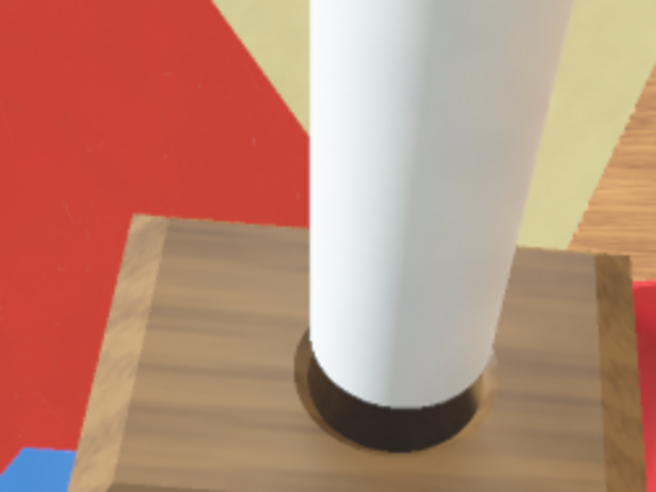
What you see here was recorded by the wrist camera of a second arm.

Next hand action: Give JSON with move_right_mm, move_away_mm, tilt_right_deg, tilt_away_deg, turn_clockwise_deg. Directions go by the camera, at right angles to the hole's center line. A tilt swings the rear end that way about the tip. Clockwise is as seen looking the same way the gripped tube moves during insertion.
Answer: {"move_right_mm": 0.0, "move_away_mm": 0.0, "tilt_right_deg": 0, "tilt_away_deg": 0, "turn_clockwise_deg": 0}
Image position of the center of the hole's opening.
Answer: [396, 370]
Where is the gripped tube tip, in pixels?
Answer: [401, 333]
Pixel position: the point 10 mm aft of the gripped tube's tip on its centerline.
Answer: [424, 135]
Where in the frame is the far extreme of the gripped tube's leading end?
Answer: [409, 264]
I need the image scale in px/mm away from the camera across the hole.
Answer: 19.2
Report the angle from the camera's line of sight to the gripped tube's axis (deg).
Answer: 38.8°
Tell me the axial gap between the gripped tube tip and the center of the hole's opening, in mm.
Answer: 2.5 mm
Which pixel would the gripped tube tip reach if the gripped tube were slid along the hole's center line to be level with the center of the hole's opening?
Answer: [397, 369]
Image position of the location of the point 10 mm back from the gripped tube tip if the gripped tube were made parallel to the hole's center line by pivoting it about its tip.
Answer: [424, 135]
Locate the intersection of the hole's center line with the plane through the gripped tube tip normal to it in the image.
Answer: [400, 333]
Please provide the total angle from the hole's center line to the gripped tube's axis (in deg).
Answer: 0.0°
